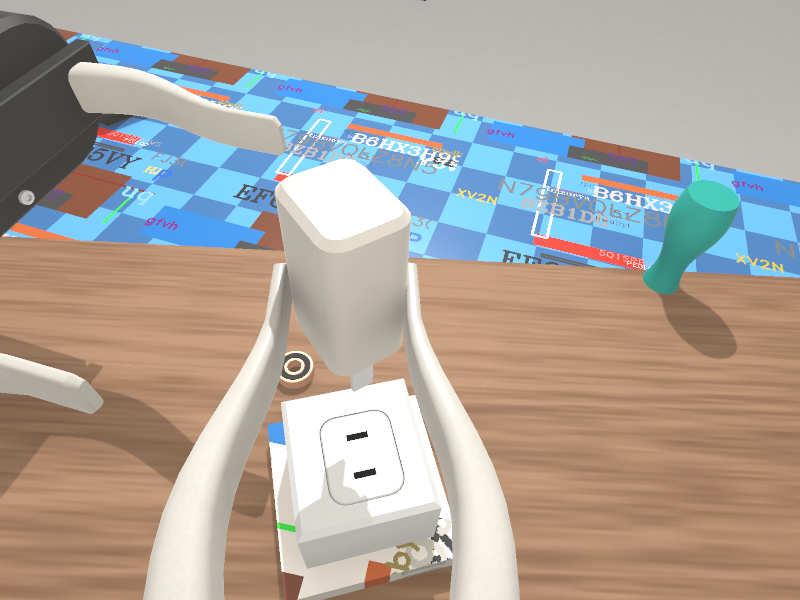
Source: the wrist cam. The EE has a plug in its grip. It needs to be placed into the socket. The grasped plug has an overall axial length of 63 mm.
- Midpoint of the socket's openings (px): (360, 454)
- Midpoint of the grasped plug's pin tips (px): (350, 370)
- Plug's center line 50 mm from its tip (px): (343, 243)
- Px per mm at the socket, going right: 3.2
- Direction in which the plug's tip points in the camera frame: [-0.04, 0.66, 0.75]
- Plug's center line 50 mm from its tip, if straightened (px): (342, 246)
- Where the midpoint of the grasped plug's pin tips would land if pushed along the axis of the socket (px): (353, 414)
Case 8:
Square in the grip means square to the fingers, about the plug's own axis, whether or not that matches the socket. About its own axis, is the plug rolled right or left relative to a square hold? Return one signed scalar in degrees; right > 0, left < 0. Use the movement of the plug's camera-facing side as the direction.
31.5
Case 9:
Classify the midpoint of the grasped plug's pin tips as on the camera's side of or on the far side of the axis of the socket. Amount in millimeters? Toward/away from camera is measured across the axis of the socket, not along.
Far side, 14.0 mm
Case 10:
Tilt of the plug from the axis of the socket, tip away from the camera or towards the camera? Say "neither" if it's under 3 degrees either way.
neither
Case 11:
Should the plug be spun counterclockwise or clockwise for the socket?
Clockwise
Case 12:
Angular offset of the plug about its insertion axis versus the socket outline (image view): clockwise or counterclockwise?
counterclockwise
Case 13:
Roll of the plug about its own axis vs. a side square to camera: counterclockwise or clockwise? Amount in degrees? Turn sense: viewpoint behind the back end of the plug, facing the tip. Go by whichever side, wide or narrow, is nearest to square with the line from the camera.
Counterclockwise, 27.8 degrees
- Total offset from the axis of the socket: 14.1 mm
